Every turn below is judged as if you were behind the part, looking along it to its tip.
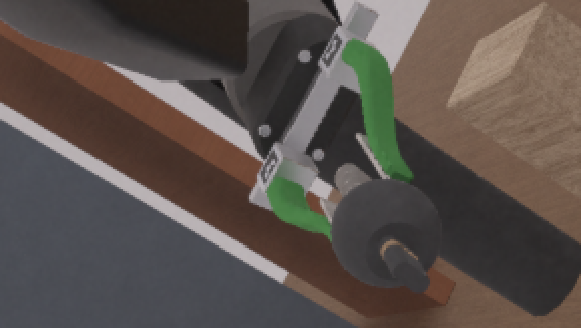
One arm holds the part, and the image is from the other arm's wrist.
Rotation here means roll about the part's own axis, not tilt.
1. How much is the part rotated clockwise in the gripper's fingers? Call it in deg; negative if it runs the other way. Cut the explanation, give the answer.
-14
